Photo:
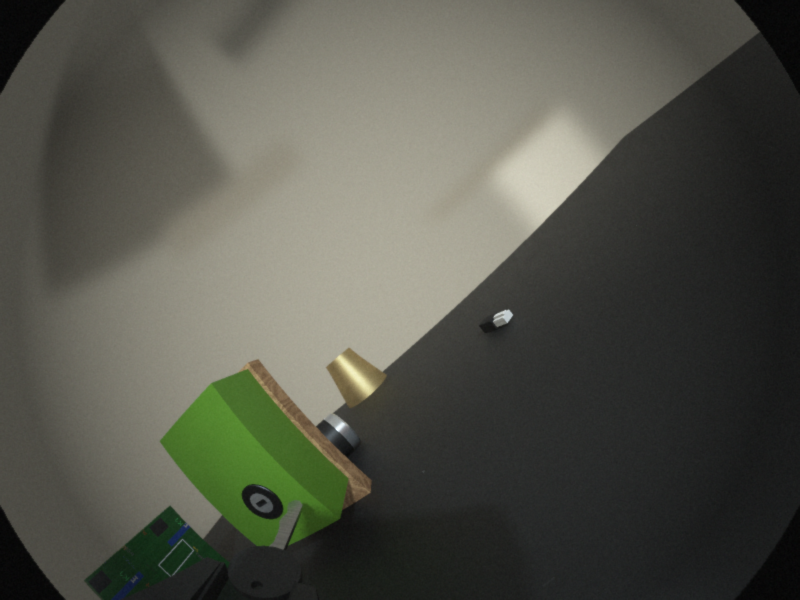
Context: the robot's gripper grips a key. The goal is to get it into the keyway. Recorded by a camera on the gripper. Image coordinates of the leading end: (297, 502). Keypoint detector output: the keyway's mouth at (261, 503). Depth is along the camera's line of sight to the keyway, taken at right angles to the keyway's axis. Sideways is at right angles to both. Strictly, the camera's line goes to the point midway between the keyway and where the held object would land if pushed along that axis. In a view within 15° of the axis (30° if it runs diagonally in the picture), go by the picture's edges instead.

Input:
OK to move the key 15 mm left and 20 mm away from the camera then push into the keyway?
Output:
No. Turn the key 42° counterclockwise, as seen from its rear end. Then make that move, and slide it straight in.

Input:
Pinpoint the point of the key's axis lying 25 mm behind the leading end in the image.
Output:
(281, 536)

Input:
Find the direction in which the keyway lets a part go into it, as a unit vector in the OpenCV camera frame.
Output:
[-0.05, 0.05, 1.00]

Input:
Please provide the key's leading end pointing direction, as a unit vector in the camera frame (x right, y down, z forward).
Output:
[-0.05, 0.05, 1.00]

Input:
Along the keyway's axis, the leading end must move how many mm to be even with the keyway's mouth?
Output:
6 mm

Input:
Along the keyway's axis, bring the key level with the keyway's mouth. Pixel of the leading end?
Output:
(300, 495)

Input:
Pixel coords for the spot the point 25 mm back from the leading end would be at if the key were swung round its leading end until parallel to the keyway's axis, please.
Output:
(281, 536)
